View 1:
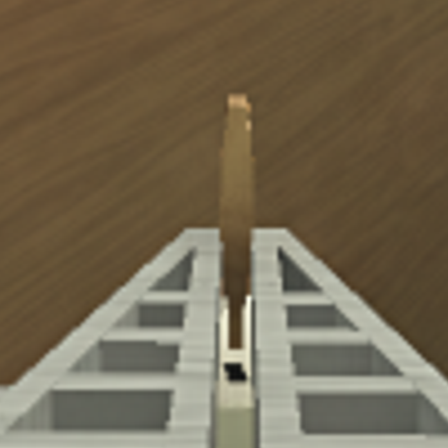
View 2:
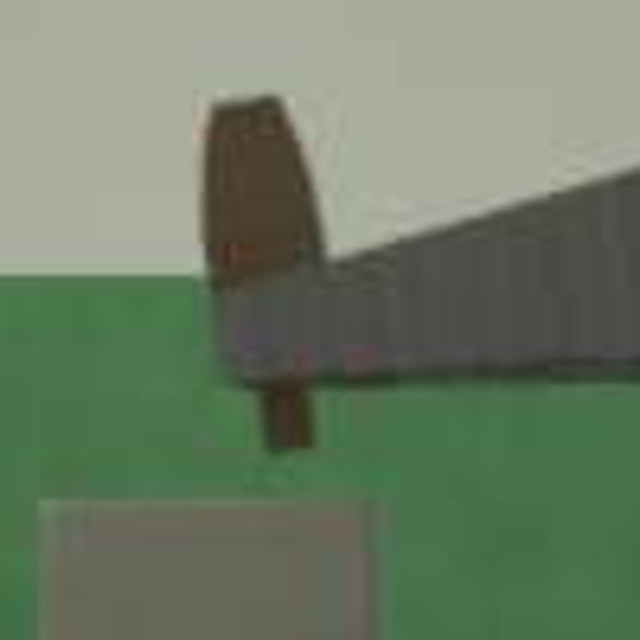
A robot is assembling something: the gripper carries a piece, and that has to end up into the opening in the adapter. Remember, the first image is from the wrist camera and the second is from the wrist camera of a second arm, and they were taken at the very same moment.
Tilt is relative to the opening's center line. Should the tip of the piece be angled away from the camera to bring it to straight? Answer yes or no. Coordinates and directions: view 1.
yes
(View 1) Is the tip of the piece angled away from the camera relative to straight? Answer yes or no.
no
